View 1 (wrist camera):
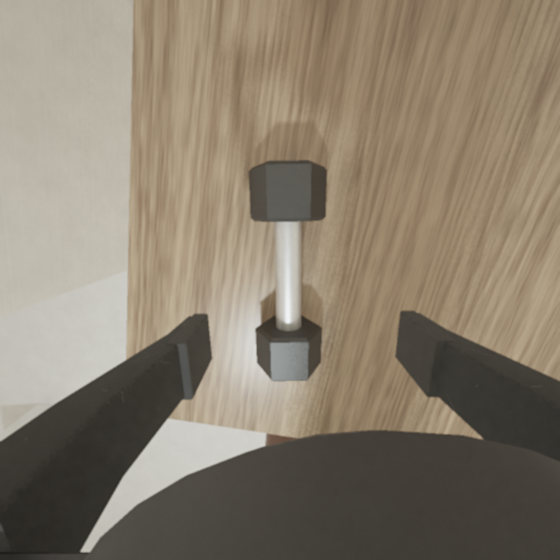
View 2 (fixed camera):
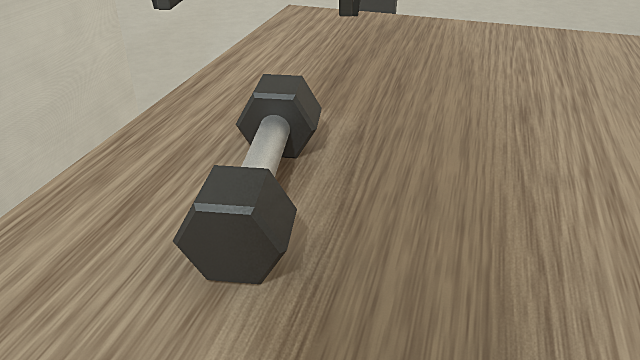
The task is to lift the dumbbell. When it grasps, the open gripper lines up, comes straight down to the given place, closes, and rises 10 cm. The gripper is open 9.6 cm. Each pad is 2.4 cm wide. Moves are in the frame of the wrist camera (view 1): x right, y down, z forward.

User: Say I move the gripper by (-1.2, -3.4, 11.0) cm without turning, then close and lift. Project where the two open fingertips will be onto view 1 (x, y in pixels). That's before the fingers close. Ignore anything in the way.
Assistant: (230, 275) and (330, 273)

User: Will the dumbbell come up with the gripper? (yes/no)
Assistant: yes
